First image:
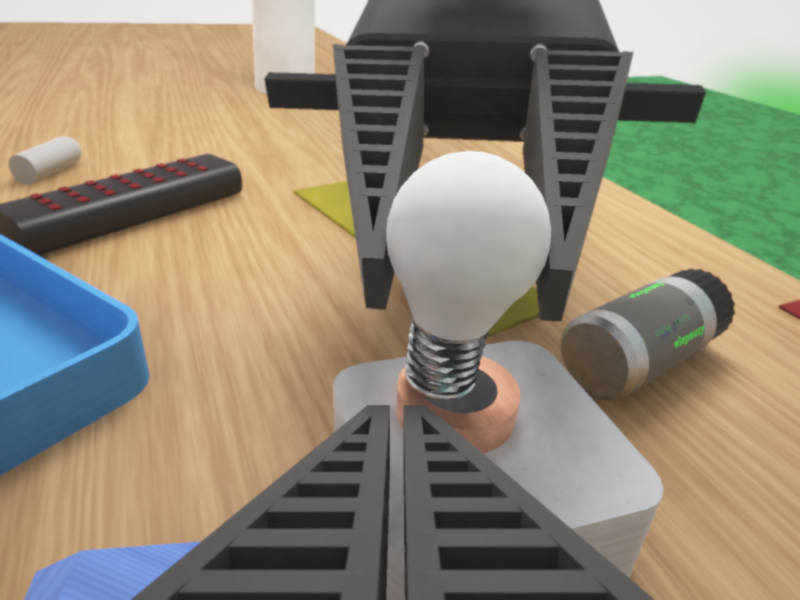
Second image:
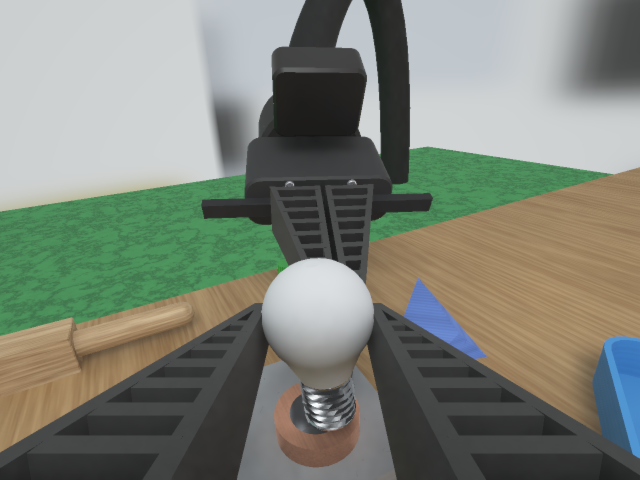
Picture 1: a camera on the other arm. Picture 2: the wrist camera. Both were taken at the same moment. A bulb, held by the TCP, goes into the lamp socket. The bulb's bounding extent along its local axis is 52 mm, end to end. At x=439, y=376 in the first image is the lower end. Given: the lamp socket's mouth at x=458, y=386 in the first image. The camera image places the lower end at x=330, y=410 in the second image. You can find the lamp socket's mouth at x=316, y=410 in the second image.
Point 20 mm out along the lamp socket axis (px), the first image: x=468, y=312
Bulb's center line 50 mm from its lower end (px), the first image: x=479, y=170
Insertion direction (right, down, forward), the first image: [-0.05, 0.86, 0.52]
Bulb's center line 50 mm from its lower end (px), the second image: x=312, y=272
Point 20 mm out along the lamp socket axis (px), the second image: x=313, y=362
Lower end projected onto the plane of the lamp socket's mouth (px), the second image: x=330, y=413
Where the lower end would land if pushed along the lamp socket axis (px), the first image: x=439, y=380
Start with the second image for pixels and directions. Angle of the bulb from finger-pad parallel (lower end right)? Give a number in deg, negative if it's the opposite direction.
6.3
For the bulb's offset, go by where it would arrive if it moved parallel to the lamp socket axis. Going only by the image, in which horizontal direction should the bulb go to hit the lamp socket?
Leftward
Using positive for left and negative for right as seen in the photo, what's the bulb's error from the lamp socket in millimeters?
-4.5 mm
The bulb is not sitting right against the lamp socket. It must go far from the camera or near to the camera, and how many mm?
Far from the camera, by 1.5 mm.
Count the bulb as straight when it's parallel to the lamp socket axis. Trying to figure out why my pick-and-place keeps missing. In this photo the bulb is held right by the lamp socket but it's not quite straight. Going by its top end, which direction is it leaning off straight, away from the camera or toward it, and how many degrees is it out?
Away from the camera, 1.9°
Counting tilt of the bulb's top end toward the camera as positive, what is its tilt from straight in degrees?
-1.9°
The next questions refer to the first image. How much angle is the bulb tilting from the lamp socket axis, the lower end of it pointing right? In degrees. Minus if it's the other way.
-3.7
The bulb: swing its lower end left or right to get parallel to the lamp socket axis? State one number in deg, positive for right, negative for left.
3.7
